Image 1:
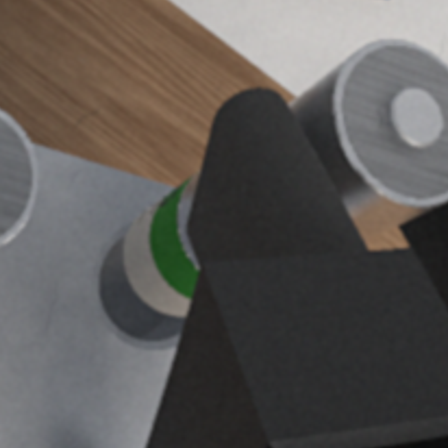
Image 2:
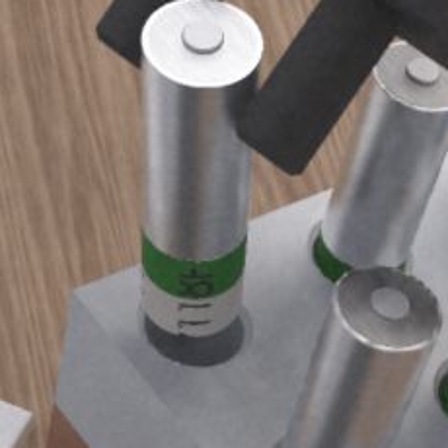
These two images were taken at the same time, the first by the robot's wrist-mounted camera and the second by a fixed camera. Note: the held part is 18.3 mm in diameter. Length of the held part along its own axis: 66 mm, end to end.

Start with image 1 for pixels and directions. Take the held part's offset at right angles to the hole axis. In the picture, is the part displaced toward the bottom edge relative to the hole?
No
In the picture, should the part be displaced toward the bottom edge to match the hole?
Yes
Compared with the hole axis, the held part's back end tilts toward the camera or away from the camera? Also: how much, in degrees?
away, 4°
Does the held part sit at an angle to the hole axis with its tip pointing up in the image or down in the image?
down
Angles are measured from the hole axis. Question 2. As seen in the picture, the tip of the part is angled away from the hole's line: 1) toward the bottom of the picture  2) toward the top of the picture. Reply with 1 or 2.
1
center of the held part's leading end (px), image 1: [178, 258]
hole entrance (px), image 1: [156, 283]
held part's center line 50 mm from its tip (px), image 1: [340, 164]
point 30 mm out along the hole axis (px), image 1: [226, 276]
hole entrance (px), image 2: [195, 322]
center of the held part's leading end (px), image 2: [191, 296]
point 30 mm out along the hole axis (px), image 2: [223, 211]
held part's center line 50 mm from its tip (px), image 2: [199, 108]
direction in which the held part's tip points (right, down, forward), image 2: [-0.14, 0.50, 0.85]
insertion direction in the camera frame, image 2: [-0.26, 0.57, 0.78]
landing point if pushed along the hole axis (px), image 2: [183, 332]
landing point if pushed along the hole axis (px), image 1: [157, 261]
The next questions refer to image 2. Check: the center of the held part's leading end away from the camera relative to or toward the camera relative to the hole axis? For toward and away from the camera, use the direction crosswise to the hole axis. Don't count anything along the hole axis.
toward
